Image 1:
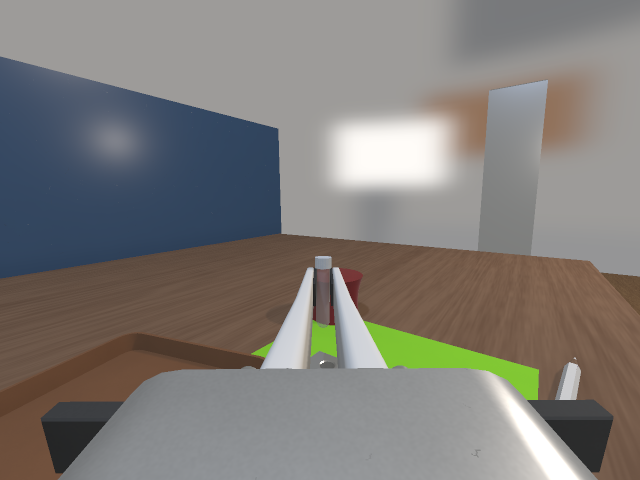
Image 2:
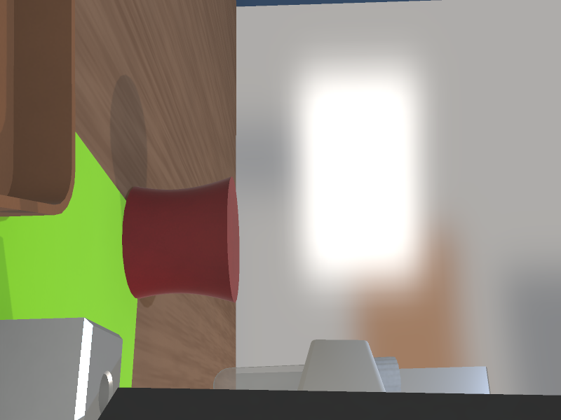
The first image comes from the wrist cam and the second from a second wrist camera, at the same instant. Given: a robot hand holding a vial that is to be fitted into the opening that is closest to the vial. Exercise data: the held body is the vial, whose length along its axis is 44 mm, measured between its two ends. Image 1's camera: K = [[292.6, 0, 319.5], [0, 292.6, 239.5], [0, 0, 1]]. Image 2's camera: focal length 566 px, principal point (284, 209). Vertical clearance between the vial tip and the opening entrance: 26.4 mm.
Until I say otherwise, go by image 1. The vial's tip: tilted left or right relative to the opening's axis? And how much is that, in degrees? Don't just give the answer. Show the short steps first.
Tip at (323, 327)
30 mm back along its center line: (323, 279)
If it were straight, that would be at (322, 279)
The difference has a component of 0.6 px right
At about 1.66 px/mm, that's 0.6 / 1.66 = 0.4 mm
Its back end leans asin(0.4 / 30) = 1° that way, so its tip points left
=> 1° left
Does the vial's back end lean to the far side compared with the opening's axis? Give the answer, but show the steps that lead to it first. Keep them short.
If it were straight, the vial would be seen about 65° from end-on
It's seen about 67° from end-on
Its back end leans 67 - 65 = 2° to the far side, so its tip points to the near side
=> Yes
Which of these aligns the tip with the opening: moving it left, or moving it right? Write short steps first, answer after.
Tip at (323, 327), opening at (327, 364)
Gap along the axis ≈ 26.4 mm
Pushed straight in, it lands at (323, 366)
Its miss has a component of 3.9 px left
Scale that way ≈ 1.58 px/mm
Offset = 3.9 / 1.58 = 2.5 mm
=> Right
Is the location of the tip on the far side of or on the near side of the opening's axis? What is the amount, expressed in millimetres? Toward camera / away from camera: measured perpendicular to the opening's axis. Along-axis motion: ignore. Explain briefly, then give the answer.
Image 1: tip at (323, 327), opening at (327, 364)
Image 2: tip at (213, 386), opening at (106, 393)
Let g be the gap along the axis, d the offset away from image 1's camera, and s the offset to the right in image 1
s ≈ -2.5 mm
In image 1 it looks 21.4 mm out along the axis: 0.85 g + 0.53 d = 21.4
In image 2 it looks -1.0 mm across the axis (down is positive): -0.54 d + 0.84 s = -1.0
Solving: g = 26.4 mm, d = -2.0 mm
=> 2.0 mm to the near side
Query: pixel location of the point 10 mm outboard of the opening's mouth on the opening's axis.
(327, 350)
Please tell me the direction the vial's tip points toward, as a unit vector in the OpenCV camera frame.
[0.00, 0.99, 0.11]
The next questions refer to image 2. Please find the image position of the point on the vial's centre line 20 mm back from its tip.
(297, 382)
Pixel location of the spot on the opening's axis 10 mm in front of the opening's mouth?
(147, 392)
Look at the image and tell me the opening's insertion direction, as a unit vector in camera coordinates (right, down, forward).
[-1.00, 0.03, 0.01]
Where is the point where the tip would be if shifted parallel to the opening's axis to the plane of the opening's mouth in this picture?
(102, 389)
